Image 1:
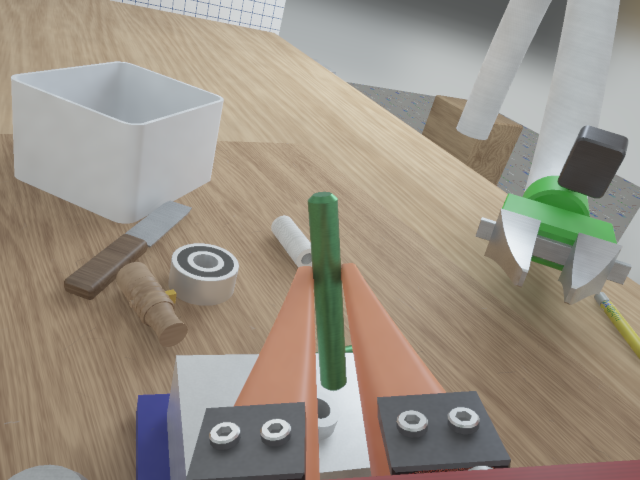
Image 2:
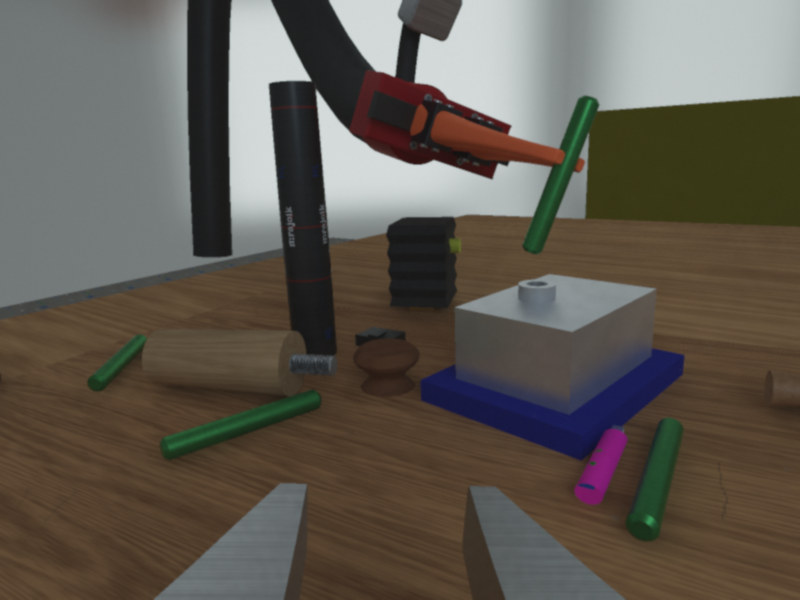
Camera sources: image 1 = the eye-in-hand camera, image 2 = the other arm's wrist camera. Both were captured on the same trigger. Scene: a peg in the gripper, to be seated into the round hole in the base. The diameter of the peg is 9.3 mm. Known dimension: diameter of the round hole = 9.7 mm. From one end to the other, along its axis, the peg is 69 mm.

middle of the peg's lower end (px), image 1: (333, 386)
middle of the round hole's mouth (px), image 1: (317, 408)
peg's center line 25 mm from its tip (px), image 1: (330, 322)
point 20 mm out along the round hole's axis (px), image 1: (332, 368)
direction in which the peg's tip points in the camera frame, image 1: [0.06, 0.94, 0.34]
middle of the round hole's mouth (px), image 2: (537, 283)
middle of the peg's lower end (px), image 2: (530, 252)
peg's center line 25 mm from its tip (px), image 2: (551, 199)
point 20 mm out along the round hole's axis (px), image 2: (538, 240)
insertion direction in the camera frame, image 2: [0.04, 0.96, 0.26]
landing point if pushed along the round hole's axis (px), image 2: (529, 283)
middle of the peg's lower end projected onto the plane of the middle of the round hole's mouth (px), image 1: (323, 414)
